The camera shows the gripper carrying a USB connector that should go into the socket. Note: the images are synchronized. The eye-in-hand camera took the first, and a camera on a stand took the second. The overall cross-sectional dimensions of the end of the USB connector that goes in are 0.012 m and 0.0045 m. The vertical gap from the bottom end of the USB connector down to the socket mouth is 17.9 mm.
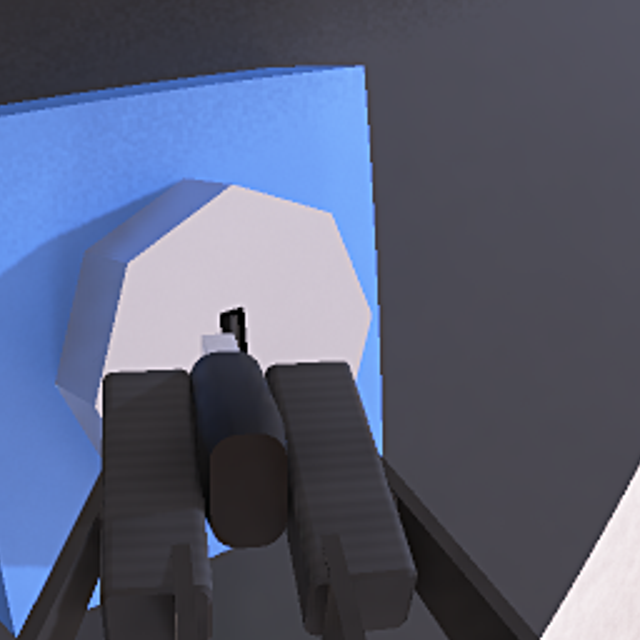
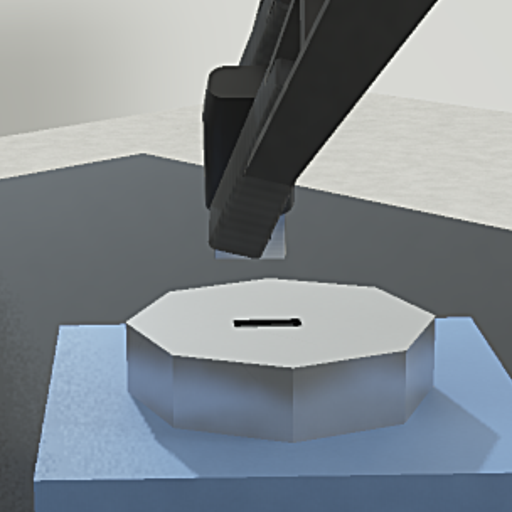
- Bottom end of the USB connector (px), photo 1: (218, 375)
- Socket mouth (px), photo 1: (234, 346)
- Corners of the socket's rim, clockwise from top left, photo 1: (219, 313), (243, 306), (249, 377), (225, 386)
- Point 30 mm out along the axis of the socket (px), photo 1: (363, 392)
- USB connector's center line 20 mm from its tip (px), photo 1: (232, 429)
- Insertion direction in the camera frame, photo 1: [-0.53, -0.17, 0.83]
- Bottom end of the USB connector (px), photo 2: (249, 250)
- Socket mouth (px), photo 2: (267, 323)
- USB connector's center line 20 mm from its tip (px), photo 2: (249, 164)
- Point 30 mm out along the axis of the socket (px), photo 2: (267, 162)
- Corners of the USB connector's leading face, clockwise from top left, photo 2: (215, 241), (284, 241), (285, 259), (214, 259)
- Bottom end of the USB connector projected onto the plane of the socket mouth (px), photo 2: (250, 349)
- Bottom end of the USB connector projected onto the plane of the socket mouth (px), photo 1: (149, 347)
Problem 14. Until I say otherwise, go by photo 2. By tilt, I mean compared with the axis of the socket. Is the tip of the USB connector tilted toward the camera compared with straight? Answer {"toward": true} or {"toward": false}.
{"toward": false}
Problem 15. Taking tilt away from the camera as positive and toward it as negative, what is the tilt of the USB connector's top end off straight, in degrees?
-31°
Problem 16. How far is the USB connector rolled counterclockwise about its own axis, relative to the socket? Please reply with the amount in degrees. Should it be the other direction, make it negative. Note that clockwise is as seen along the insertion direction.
-4
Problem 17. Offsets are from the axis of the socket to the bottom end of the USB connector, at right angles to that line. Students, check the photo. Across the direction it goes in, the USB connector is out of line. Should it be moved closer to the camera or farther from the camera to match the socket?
Farther
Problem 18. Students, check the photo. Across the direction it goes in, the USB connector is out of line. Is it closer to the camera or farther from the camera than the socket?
Closer
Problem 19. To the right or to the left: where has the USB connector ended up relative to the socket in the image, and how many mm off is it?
To the left, 3 mm
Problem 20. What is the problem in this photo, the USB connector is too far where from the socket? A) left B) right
A
